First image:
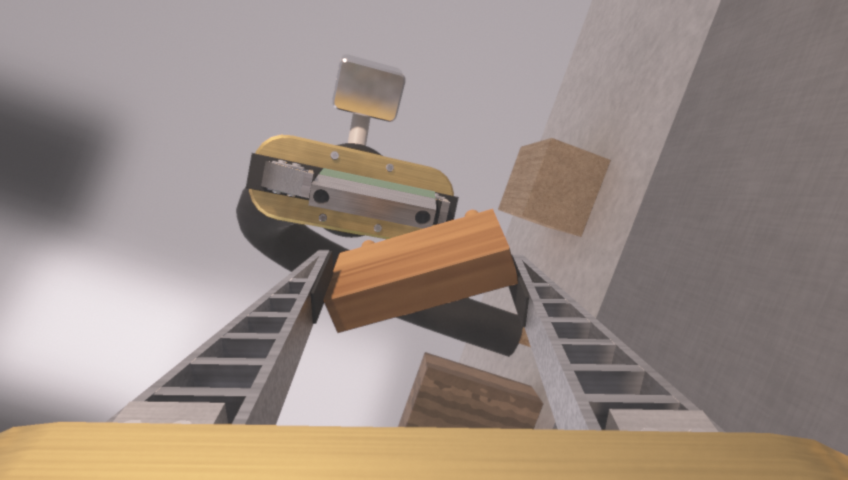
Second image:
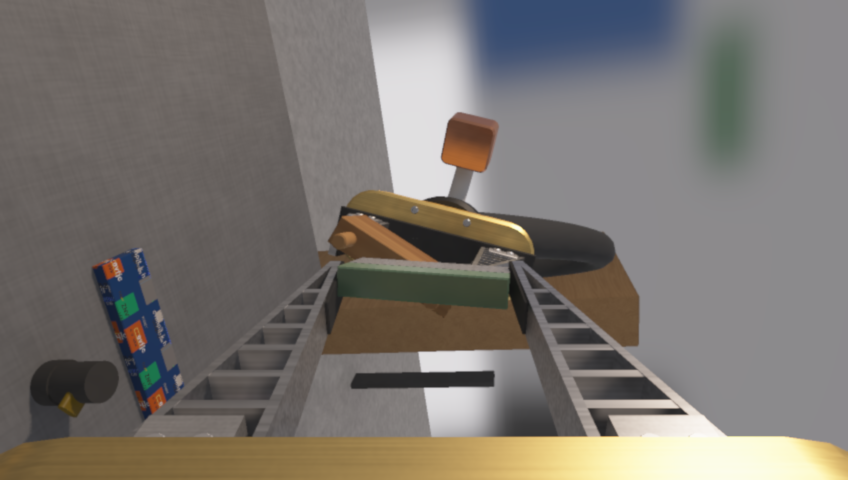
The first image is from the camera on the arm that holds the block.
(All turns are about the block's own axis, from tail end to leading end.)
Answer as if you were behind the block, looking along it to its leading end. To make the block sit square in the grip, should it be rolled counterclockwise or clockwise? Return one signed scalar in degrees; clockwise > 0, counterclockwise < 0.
18

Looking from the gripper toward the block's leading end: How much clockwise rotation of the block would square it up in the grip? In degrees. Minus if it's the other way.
18

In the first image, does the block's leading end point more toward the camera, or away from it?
Away
